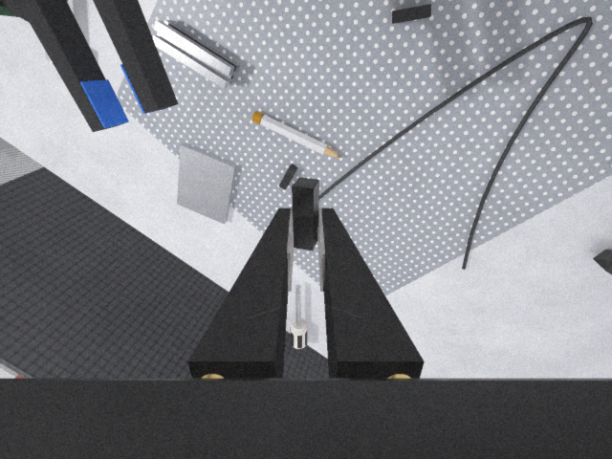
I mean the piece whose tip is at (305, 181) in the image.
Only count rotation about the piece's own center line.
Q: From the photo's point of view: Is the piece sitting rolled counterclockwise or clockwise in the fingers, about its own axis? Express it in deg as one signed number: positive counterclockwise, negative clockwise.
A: -16

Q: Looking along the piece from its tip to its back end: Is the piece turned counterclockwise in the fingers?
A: No

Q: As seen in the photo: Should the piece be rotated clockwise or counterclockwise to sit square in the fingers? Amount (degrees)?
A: Counterclockwise, 16°
